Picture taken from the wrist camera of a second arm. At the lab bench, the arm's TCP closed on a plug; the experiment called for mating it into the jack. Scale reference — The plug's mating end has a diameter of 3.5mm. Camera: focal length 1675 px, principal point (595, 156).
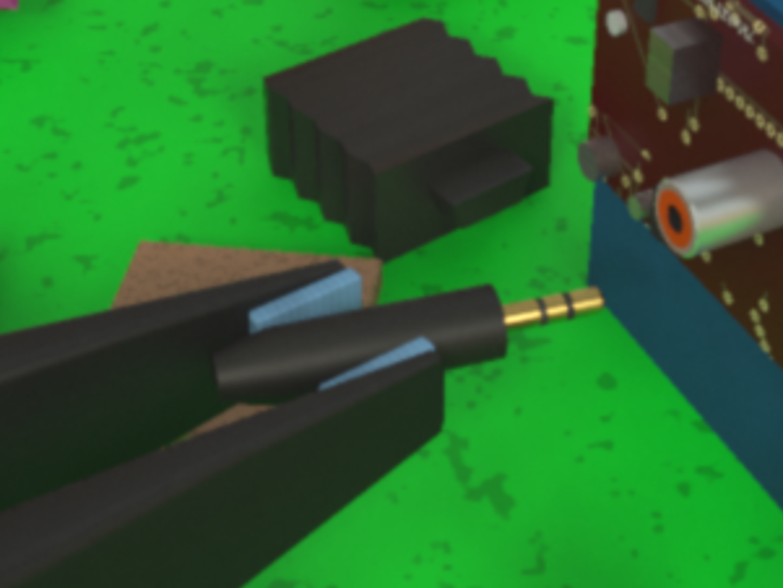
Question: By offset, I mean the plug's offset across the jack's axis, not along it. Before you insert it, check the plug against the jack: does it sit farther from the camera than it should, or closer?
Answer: Farther
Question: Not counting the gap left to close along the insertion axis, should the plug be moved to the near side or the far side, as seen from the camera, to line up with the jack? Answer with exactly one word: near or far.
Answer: near
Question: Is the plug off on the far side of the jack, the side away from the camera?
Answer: Yes
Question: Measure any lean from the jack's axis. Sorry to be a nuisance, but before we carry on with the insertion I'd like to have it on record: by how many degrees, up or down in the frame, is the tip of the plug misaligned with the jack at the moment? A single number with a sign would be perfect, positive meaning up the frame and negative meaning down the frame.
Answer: -6.6°
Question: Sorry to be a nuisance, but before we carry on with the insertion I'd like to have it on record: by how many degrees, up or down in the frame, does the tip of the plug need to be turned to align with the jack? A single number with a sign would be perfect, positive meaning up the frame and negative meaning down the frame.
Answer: +6.6°
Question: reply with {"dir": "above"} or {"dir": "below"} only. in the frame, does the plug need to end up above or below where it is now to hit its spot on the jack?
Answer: {"dir": "above"}
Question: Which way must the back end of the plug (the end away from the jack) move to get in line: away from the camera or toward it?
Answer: Toward it
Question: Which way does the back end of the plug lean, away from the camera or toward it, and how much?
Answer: Away from the camera, 6.4 degrees.
